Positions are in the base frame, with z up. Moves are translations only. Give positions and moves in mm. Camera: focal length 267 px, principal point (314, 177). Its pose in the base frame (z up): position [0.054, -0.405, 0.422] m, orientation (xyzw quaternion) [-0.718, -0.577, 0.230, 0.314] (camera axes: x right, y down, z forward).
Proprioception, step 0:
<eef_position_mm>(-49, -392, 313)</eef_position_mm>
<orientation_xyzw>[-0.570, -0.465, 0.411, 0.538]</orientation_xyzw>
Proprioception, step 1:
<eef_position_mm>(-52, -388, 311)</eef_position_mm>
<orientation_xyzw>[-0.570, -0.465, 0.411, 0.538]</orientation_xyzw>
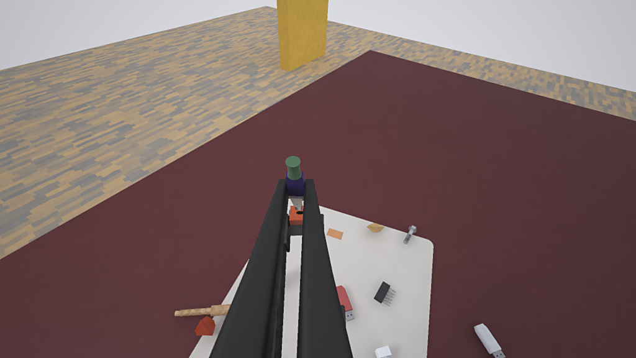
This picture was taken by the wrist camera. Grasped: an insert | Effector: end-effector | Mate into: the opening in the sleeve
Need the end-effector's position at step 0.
(-49, -392, 313)
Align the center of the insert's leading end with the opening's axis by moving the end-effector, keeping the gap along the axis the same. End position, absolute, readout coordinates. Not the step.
(-55, -387, 312)
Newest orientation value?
[-0.570, -0.465, 0.411, 0.538]
